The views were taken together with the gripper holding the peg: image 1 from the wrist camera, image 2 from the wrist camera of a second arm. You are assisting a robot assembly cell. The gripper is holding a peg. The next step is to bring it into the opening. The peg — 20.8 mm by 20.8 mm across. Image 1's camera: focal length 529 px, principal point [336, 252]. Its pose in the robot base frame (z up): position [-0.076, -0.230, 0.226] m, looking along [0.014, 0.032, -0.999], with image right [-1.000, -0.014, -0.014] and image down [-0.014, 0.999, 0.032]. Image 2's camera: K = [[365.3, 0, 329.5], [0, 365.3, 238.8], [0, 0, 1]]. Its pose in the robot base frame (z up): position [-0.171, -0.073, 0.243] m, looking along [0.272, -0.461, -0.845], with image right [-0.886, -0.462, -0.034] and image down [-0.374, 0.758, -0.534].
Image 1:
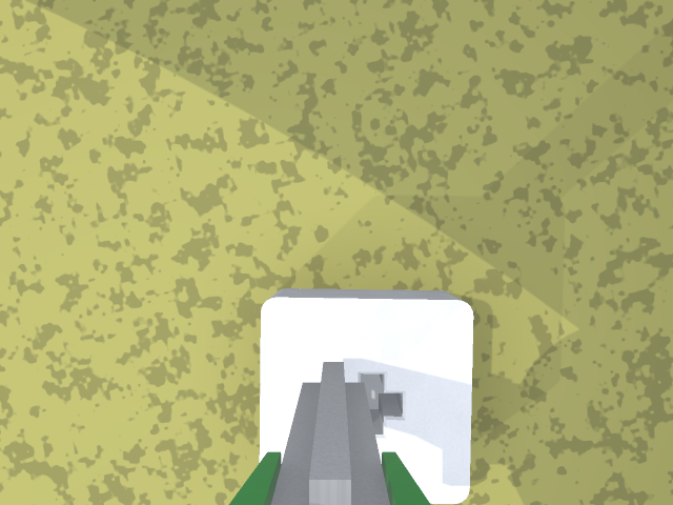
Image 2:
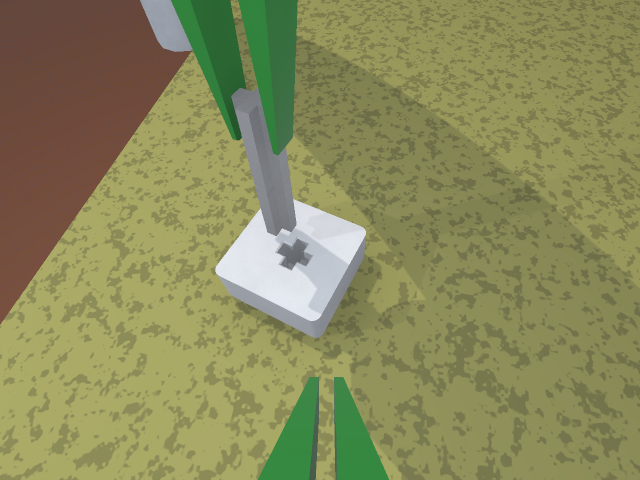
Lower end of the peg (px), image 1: [333, 392]
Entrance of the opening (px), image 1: [372, 405]
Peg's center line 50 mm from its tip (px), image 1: [332, 446]
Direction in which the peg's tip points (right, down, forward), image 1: [0.00, 0.00, 1.00]
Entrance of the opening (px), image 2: [294, 253]
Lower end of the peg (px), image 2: [280, 222]
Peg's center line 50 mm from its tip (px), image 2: [269, 167]
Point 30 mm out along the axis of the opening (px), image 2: [288, 227]
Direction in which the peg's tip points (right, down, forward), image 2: [0.01, 0.55, 0.83]
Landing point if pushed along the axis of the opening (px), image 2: [283, 235]
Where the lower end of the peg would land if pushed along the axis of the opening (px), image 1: [334, 380]
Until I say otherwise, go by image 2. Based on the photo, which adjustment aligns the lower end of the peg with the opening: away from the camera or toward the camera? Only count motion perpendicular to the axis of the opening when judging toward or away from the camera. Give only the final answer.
Toward
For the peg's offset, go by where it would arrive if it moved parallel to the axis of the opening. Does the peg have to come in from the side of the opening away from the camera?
Yes
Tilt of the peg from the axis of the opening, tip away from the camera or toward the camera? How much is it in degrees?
Toward, 0.8 deg
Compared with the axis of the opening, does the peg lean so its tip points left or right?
Left
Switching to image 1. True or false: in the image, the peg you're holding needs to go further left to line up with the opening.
False
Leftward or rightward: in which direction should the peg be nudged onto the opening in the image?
Rightward
